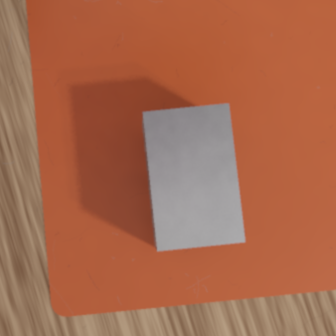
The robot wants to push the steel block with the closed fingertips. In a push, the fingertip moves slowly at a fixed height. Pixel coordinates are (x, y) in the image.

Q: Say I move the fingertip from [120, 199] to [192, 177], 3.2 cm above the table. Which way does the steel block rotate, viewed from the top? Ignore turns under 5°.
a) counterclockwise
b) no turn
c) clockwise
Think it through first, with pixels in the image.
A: In the image, it goes mostly right.
The center of mass is at [189, 179].
The push's line passes through the center of mass.
Pushing right, through the center of mass, slides it with almost no turn.
Answer: b
